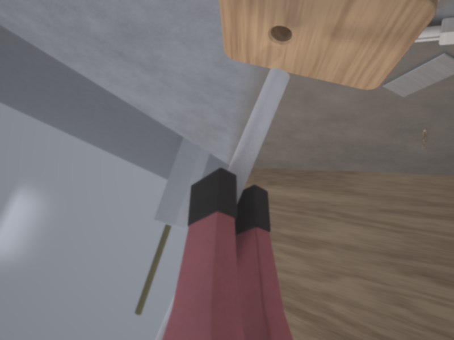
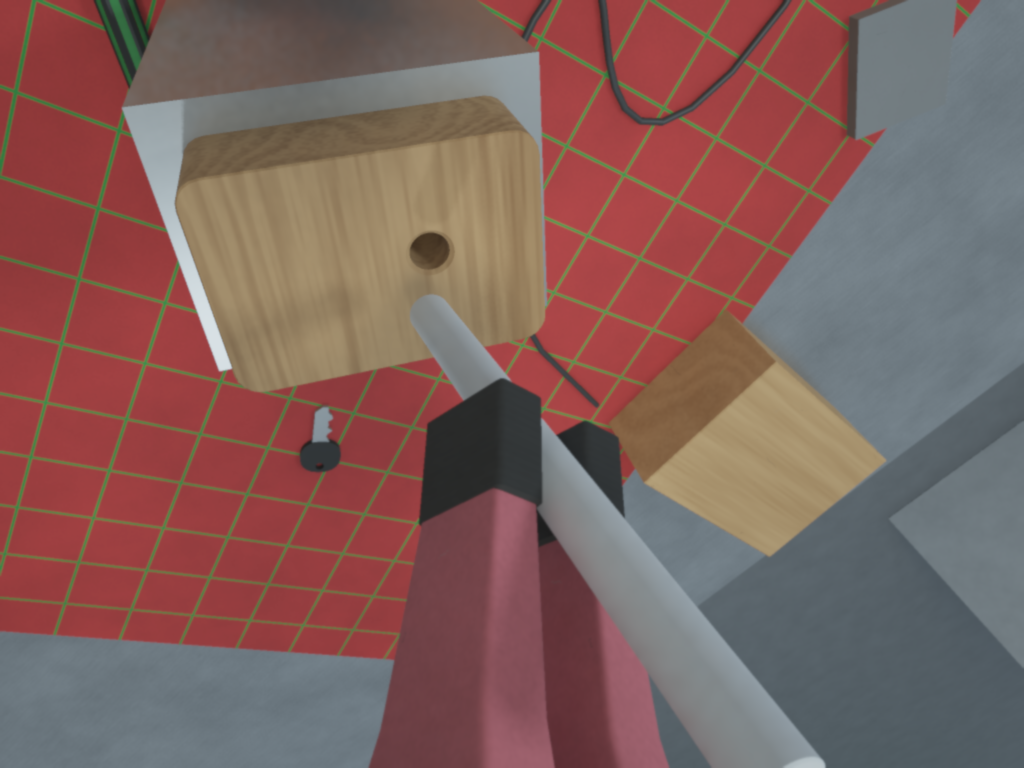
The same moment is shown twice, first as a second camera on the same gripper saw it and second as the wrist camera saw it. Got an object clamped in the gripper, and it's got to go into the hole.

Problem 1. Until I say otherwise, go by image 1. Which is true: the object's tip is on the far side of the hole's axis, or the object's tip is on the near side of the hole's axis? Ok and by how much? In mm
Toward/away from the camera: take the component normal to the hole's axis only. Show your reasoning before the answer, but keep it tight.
Image 1: tip at (279, 74), hole at (280, 35)
Image 2: tip at (429, 313), hole at (430, 253)
Let g be the gap along the axis, d the offset away from image 1's camera, and s the offset to the right in image 1
s ≈ 3.7 mm
In image 1 it looks 11.9 mm out along the axis: 0.77 g + 0.64 d - 0.01 s = 11.9
In image 2 it looks 10.0 mm out along the axis: 0.48 g - 0.84 d - 0.26 s = 10.0
Solving: g = 17.9 mm, d = -2.8 mm
=> near side, 2.8 mm
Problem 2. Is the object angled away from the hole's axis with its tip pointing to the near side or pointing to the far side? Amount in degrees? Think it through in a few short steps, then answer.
Tip at (279, 74)
30 mm back along its center line: (247, 151)
If it were straight, that would be at (257, 151)
The difference has a component of 3.8 px to the far side
At about 0.97 px/mm, that's 3.8 / 0.97 = 3.9 mm
Its rear end leans asin(3.9 / 30) = 7° that way, so its tip points to the near side
=> near side, 7 degrees
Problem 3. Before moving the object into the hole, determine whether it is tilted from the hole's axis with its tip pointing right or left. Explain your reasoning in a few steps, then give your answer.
Tip at (279, 74)
30 mm back along its center line: (247, 151)
If it were straight, that would be at (257, 151)
The difference has a component of 9.6 px left
At about 2.99 px/mm, that's 9.6 / 2.99 = 3.2 mm
Its rear end leans asin(3.2 / 30) = 6° that way, so its tip points right
=> right
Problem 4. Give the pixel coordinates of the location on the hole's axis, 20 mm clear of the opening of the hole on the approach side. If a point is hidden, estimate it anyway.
(267, 80)
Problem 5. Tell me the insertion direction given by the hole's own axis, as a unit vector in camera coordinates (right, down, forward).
[0.29, -0.93, 0.24]
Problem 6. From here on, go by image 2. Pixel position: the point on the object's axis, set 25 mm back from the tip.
(474, 374)
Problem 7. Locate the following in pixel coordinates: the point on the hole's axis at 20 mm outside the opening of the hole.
(451, 303)
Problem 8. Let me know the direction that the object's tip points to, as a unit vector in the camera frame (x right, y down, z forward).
[-0.38, -0.46, 0.81]
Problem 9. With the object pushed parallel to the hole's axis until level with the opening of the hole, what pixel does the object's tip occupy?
(413, 268)
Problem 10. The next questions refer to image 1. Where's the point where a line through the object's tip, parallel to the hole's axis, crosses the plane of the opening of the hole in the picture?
(291, 32)
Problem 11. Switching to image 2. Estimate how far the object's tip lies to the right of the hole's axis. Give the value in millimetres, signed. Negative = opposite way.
-4.3
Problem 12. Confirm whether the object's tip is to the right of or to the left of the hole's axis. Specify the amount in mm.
left, 4.3 mm
